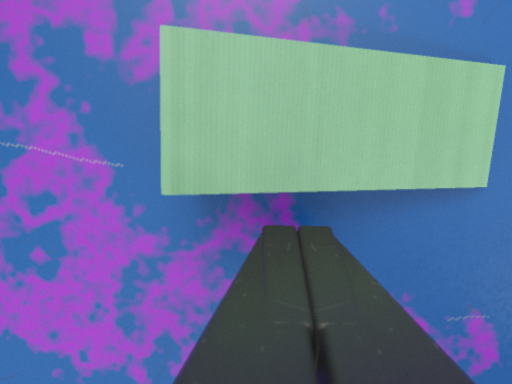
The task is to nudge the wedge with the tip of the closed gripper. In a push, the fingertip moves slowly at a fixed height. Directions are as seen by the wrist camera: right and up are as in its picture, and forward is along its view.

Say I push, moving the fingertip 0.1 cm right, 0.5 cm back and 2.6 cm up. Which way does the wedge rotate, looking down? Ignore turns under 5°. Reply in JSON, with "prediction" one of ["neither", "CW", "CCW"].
{"prediction": "neither"}

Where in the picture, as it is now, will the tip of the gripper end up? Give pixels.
[300, 150]

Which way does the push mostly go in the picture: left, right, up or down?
up

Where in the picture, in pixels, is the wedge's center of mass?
[302, 120]

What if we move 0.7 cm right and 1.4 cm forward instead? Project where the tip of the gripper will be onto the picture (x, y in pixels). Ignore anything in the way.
[311, 240]
